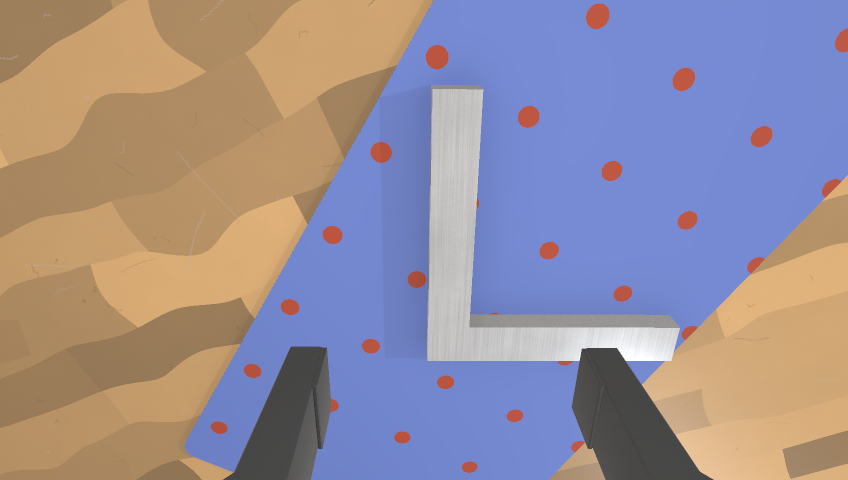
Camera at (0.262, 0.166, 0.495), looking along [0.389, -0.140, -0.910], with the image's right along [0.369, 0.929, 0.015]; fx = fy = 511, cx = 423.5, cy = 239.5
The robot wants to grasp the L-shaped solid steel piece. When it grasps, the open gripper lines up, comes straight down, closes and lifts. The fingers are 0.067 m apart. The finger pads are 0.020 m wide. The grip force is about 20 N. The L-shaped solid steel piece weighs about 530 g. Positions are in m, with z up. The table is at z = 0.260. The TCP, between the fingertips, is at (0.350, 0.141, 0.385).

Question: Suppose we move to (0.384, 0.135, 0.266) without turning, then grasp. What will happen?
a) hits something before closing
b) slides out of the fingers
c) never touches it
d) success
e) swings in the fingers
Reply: d

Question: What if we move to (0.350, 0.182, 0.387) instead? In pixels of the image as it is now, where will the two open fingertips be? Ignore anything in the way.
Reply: (472, 335) and (733, 336)

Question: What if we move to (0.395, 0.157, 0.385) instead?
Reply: (442, 472) and (663, 472)
